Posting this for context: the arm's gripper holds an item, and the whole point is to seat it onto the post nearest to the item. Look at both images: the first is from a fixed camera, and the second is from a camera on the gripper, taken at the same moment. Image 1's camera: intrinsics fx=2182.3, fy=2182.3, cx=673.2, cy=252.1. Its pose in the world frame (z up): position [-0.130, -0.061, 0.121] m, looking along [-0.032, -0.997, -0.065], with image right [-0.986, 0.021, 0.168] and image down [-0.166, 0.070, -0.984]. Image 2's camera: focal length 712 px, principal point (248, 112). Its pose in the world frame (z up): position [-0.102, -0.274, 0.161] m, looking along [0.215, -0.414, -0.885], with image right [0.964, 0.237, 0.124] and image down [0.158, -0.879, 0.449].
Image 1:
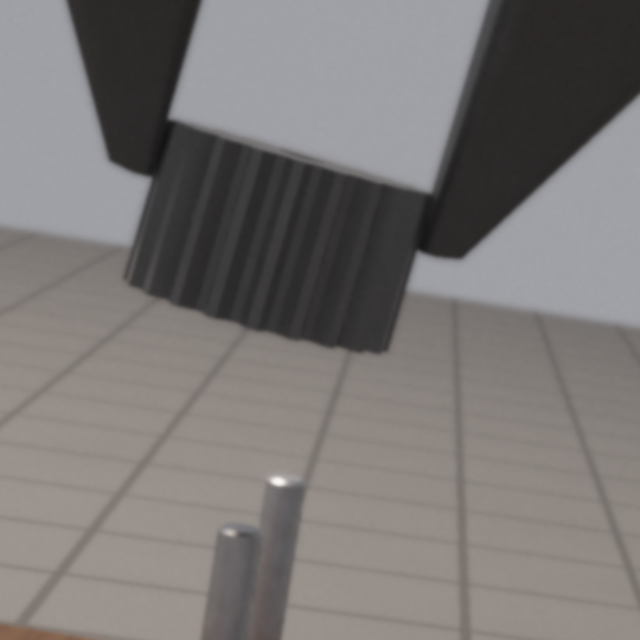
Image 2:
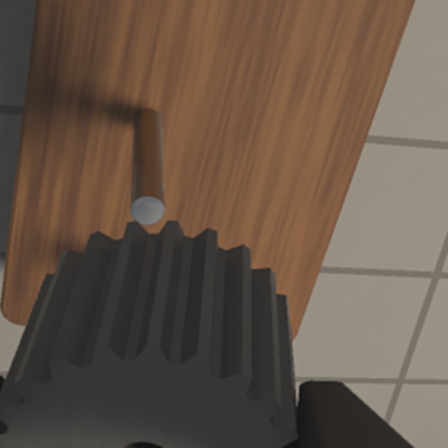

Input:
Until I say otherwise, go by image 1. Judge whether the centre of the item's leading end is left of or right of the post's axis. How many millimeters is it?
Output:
left, 2.3 mm
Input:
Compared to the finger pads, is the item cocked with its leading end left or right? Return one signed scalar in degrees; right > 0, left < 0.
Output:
0
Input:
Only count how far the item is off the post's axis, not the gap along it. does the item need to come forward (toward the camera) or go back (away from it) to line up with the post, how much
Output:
back, 1.1 mm
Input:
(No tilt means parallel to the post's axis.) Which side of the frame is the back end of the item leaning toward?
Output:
Right
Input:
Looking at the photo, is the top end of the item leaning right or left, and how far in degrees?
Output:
Right, 7°
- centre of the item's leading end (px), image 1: (256, 315)
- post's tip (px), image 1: (241, 527)
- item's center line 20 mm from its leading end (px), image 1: (299, 166)
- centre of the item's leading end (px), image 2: (164, 323)
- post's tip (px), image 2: (147, 213)
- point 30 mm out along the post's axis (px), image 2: (147, 339)
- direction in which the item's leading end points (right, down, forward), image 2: [0.00, -0.46, 0.89]
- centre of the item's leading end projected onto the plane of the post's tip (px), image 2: (161, 208)
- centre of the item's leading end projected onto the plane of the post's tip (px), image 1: (223, 527)
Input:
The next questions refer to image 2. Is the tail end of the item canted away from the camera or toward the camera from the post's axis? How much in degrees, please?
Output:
away, 1°
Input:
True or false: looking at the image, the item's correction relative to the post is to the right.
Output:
False
